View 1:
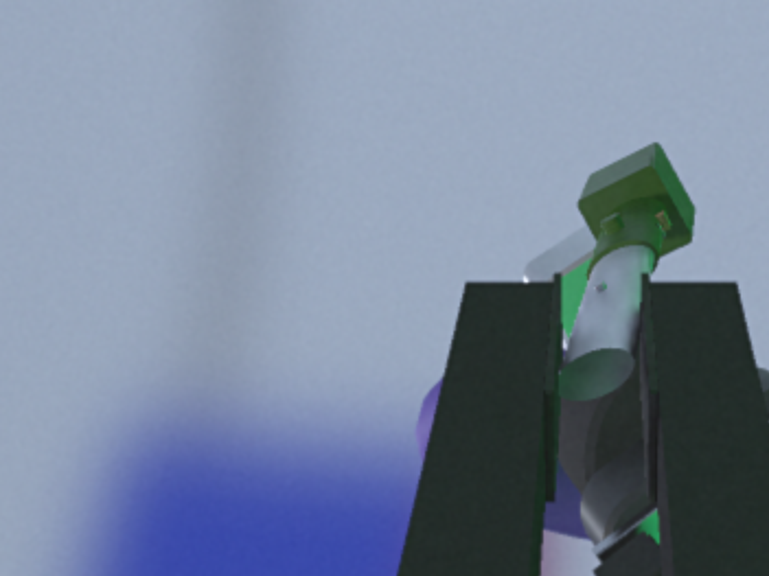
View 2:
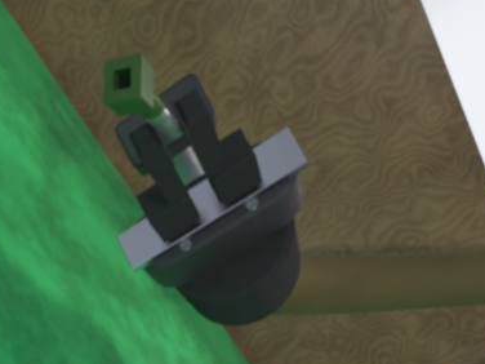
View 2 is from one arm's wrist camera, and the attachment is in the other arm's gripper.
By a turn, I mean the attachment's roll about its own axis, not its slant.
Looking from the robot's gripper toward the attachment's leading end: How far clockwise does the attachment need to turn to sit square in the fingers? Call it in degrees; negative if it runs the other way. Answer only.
28.9
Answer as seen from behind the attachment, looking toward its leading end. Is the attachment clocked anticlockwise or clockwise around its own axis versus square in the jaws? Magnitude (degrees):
anticlockwise, 28.9°
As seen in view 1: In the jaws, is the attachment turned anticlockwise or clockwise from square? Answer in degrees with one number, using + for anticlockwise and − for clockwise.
28.9
